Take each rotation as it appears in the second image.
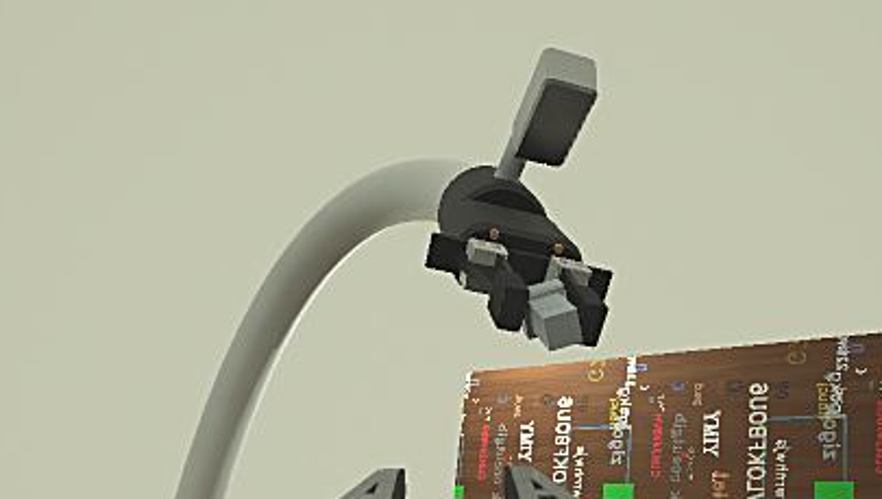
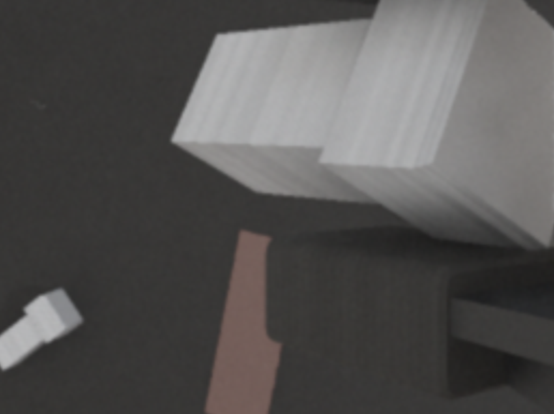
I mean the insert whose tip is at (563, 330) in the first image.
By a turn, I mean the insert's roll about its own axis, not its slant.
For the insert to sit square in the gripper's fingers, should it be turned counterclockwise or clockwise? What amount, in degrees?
counterclockwise, 27 degrees
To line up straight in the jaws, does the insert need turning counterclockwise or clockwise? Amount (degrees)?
counterclockwise, 27 degrees
